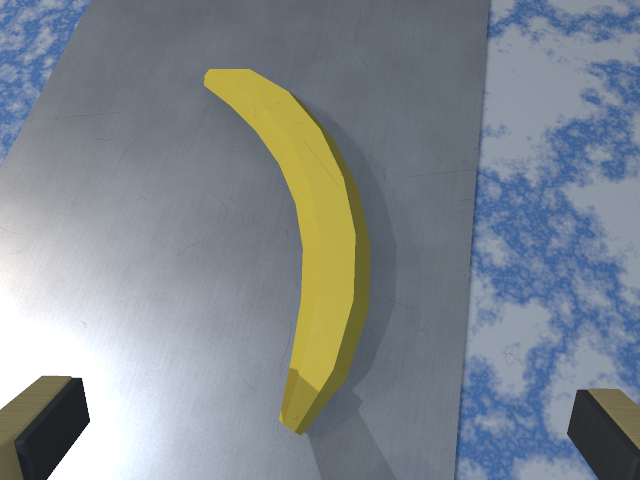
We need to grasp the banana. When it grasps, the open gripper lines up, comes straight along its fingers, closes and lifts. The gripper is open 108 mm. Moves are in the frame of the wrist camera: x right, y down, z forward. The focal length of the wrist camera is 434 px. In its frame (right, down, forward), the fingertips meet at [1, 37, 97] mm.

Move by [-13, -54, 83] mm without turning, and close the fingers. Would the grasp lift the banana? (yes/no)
yes

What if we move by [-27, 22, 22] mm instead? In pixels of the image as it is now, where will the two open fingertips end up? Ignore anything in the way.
[34, 447] and [425, 457]
